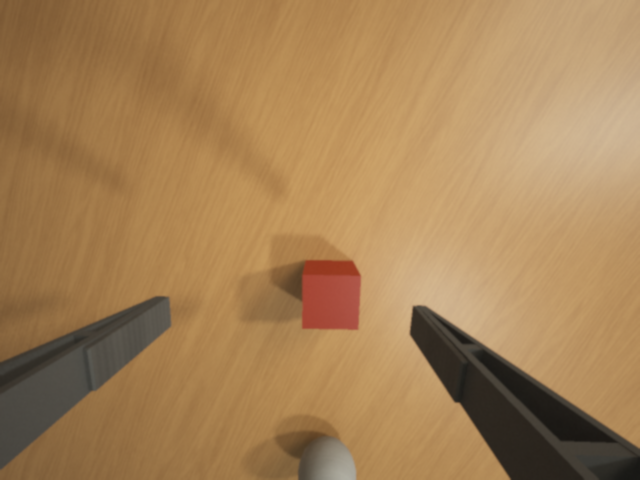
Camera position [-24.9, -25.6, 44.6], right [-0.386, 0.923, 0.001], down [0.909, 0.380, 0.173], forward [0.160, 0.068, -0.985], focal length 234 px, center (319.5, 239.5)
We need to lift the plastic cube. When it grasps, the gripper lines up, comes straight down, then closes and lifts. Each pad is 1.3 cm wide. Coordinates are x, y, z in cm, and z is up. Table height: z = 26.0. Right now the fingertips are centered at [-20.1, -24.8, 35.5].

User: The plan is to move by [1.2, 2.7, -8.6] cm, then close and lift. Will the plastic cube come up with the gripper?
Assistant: Yes.
